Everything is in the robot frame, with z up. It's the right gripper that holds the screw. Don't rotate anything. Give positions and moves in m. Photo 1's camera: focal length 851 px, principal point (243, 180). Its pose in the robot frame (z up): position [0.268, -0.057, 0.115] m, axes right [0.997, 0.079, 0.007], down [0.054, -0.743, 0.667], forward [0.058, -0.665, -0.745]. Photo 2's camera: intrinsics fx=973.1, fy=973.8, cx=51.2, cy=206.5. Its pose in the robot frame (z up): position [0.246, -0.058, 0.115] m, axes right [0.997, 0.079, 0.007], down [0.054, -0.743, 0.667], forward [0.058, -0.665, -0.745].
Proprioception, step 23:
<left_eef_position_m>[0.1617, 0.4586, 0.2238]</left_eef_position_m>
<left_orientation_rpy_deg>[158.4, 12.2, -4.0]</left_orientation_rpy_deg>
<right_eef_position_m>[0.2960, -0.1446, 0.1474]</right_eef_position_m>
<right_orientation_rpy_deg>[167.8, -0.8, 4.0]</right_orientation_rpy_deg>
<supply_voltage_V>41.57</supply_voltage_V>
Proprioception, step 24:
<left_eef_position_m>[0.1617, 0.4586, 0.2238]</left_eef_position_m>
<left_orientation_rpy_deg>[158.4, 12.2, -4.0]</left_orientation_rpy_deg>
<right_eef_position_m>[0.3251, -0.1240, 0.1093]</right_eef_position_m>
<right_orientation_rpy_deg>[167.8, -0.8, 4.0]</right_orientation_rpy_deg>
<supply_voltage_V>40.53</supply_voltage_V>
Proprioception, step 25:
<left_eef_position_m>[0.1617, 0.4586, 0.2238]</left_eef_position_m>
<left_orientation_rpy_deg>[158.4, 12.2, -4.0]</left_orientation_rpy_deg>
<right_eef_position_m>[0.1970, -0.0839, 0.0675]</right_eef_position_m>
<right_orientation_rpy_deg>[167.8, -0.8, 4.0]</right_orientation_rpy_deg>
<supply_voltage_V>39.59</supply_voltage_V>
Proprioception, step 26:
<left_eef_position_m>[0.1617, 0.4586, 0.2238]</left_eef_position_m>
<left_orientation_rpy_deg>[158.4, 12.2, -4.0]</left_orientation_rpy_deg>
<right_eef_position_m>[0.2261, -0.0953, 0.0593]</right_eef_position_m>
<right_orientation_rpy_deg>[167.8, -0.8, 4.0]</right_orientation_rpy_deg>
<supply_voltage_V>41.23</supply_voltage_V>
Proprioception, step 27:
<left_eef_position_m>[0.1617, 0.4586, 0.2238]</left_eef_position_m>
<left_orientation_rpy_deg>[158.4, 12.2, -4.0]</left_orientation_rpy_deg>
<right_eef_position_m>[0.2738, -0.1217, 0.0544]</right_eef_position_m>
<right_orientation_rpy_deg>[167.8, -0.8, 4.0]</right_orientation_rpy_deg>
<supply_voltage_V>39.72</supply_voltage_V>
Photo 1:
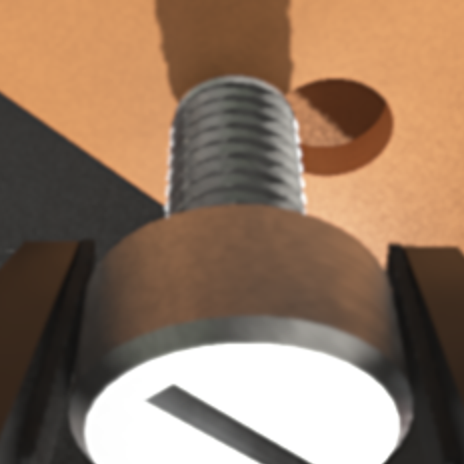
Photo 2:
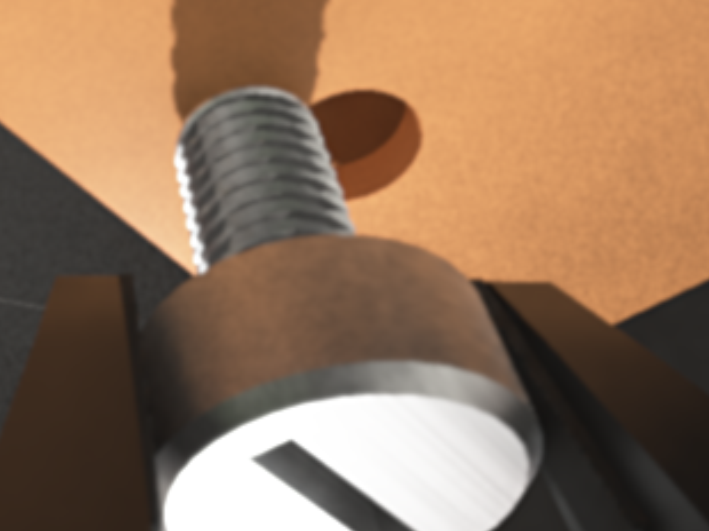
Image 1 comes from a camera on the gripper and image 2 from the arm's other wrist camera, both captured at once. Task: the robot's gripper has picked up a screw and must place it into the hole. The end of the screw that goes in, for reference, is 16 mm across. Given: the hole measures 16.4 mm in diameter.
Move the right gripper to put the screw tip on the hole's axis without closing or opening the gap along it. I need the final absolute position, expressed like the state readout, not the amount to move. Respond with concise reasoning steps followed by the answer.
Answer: Now at [0.2738, -0.1217, 0.0544]
Move by [0.0129, -0.0020, 0.0000]
x: 0.2738 + 0.0129 = 0.2867
y: -0.1217 - 0.0020 = -0.1237
z: 0.0544 + 0.0000 = 0.0544
Answer: [0.2867, -0.1237, 0.0544]

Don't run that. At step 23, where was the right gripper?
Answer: [0.2960, -0.1446, 0.1474]

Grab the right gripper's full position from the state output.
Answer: [0.2738, -0.1217, 0.0544]
